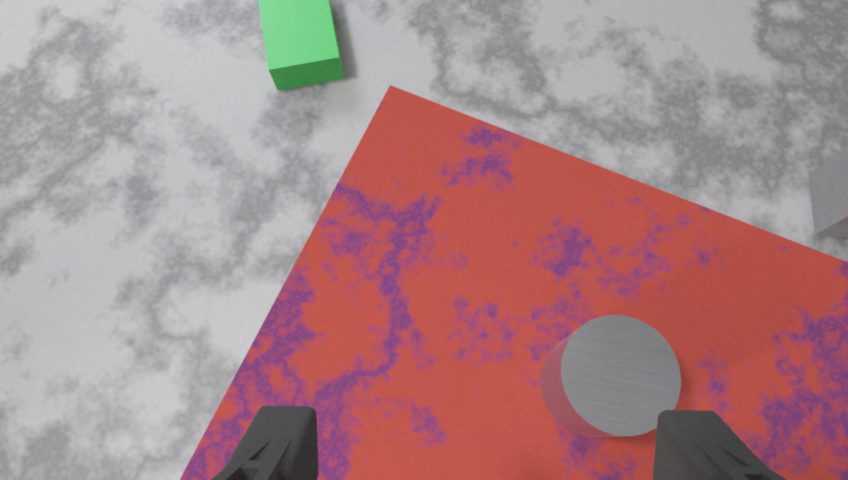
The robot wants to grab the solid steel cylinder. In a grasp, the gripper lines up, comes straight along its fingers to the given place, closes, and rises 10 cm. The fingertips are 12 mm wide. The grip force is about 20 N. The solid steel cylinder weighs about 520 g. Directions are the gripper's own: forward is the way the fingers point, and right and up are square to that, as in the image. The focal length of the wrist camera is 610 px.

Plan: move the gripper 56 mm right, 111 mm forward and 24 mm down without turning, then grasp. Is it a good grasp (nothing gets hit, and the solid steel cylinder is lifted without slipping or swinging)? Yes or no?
Yes
